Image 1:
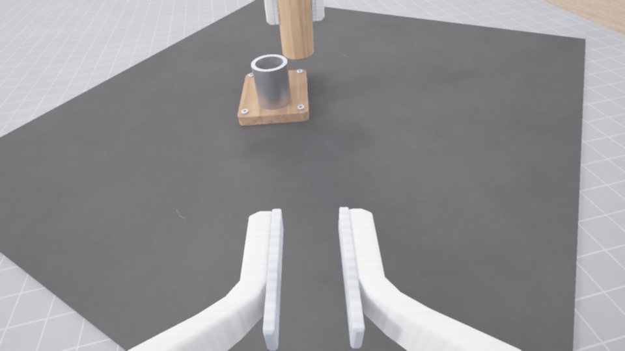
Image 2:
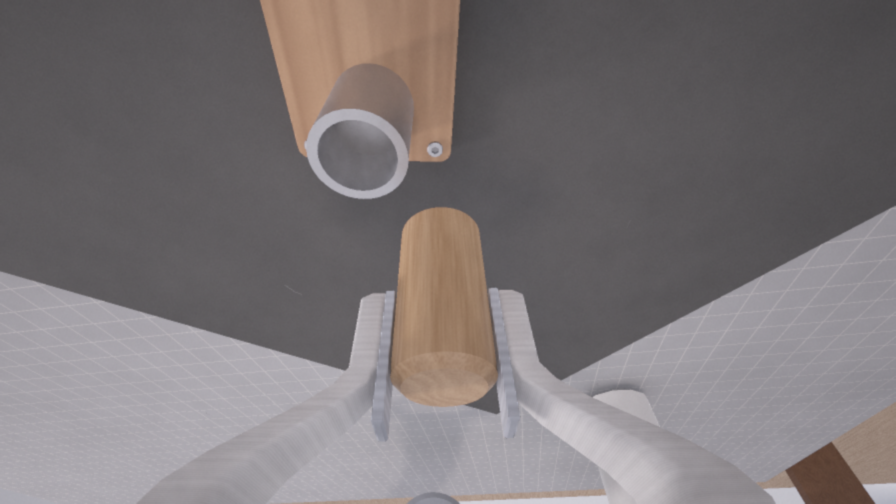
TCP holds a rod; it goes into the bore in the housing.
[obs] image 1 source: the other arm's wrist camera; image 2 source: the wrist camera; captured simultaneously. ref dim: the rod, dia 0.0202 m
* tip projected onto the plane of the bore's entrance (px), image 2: (440, 206)
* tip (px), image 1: (298, 54)
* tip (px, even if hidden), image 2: (440, 232)

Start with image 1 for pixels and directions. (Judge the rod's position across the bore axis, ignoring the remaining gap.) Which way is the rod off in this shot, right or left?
It's off to the right.

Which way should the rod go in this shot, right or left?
It should go left.

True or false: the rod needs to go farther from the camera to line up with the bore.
True

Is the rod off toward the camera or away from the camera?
toward the camera
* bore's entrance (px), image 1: (269, 62)
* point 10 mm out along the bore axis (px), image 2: (351, 180)
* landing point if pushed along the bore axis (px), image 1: (299, 70)
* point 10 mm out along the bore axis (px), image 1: (267, 49)
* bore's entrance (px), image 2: (358, 158)
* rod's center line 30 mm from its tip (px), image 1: (294, 7)
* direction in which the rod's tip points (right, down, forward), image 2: [-0.01, -0.71, 0.70]
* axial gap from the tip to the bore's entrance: 11 mm
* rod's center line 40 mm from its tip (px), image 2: (444, 376)

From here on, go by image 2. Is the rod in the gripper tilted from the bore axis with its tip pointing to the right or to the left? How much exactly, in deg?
left, 1 degree

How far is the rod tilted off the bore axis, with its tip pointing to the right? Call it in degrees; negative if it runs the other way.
-1
